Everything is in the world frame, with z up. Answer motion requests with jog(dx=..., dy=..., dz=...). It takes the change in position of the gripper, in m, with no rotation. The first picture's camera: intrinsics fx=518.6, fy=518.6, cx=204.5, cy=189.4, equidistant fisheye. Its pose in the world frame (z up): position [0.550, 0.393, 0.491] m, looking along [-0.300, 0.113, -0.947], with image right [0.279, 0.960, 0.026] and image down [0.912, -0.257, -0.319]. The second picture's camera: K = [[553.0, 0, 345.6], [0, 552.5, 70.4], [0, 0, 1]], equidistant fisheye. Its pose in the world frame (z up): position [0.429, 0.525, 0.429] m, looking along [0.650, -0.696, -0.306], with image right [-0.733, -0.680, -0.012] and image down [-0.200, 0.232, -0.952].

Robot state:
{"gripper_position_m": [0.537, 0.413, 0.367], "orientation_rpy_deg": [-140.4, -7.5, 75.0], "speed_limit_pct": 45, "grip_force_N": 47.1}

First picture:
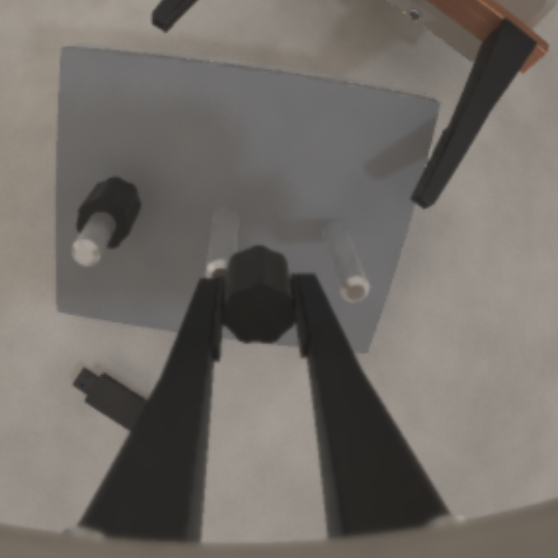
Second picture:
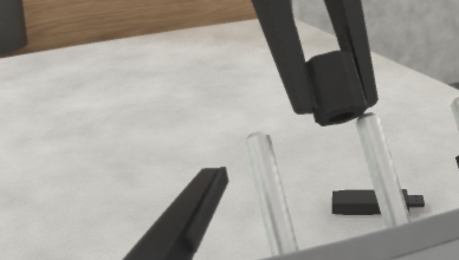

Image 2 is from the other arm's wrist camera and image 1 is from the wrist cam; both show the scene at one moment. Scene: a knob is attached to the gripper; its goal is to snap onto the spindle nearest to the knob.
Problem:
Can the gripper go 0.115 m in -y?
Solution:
jog(dx=0.000, dy=-0.115, dz=0.000)
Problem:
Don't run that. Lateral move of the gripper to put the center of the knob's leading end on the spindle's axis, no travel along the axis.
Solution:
jog(dx=-0.002, dy=-0.009, dz=-0.001)
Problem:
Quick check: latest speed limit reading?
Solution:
45%
